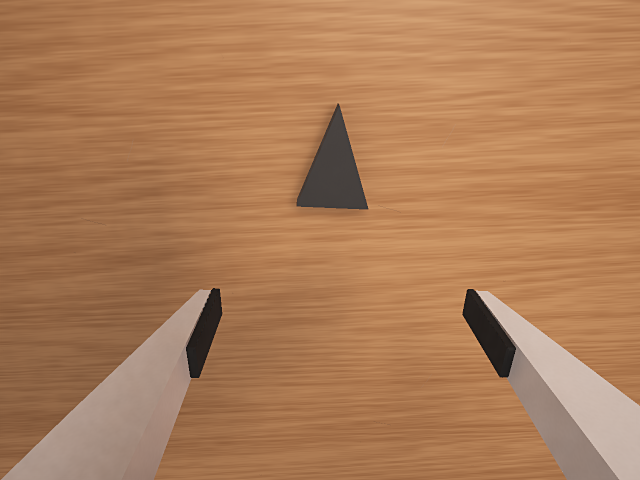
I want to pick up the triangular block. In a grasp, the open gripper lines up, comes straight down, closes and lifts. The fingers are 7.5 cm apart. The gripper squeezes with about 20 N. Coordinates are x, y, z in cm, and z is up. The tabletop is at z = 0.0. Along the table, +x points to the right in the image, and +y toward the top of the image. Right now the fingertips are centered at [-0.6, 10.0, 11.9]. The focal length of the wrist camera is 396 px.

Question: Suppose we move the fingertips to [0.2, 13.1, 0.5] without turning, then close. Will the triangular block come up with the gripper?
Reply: Yes
